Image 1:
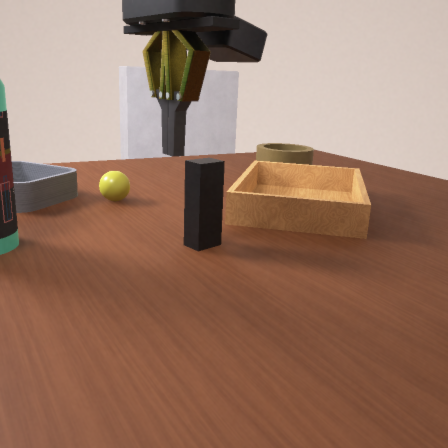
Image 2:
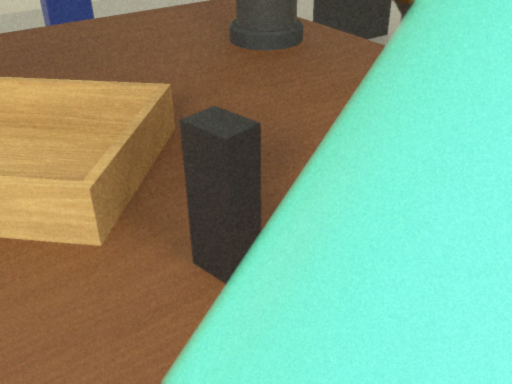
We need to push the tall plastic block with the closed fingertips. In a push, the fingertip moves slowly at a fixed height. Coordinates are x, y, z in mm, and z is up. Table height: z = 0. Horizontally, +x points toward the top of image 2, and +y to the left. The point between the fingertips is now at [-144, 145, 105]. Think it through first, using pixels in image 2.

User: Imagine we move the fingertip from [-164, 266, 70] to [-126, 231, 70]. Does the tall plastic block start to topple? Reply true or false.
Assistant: Center of mass: [223, 199]
Path: [128, 193] to [216, 150]
The push is 70 mm up, and the edge of the base is 11 mm past the center of mass.
Tipping takes table friction over about 0.2, and most tables have more.
Answer: true
